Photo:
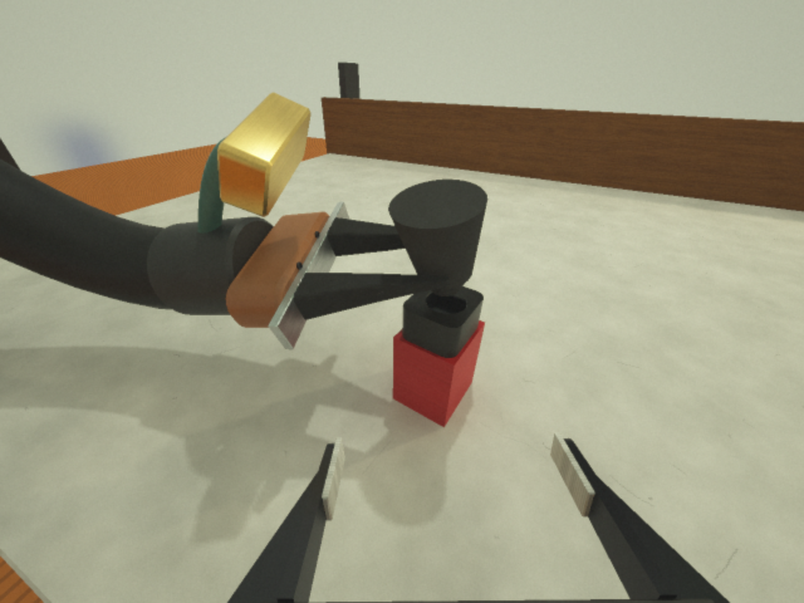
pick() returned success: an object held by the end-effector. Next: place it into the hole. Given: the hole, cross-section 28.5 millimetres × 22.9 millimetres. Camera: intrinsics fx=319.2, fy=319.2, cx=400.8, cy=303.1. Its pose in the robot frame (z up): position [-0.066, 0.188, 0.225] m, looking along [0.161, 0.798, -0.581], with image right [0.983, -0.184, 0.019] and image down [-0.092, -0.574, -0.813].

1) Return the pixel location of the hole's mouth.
(446, 300)
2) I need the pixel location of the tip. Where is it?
(446, 284)
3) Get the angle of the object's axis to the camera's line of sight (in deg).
47
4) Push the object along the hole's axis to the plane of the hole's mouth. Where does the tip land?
(444, 299)
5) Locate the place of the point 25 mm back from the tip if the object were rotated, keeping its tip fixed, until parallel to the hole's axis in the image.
(450, 251)
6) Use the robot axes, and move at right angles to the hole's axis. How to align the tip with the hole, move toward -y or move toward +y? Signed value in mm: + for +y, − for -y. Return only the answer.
-1.9
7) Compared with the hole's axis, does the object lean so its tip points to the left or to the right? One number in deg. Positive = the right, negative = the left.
10
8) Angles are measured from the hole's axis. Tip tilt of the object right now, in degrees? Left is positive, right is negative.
-10°
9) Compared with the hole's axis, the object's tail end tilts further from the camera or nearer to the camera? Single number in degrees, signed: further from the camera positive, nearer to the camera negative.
-12
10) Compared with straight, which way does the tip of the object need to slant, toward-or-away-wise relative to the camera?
Toward the camera
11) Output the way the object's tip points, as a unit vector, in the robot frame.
[0.23, 0.13, -0.96]
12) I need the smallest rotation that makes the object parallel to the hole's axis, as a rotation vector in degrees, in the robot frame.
[-8, 14, 0]
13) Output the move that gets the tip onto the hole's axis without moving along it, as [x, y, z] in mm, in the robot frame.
[0.6, -1.9, 0.0]
